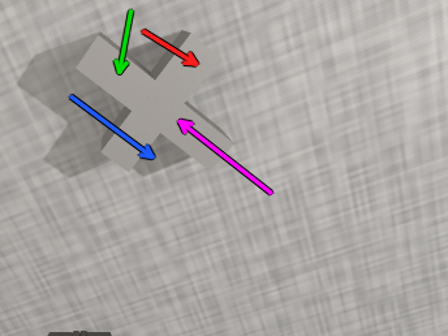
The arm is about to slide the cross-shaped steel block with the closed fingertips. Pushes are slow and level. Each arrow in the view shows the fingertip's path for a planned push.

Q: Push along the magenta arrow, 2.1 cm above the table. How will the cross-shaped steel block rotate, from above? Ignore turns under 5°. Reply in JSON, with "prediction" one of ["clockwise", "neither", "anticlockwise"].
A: {"prediction": "neither"}

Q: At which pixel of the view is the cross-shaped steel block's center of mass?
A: (155, 101)
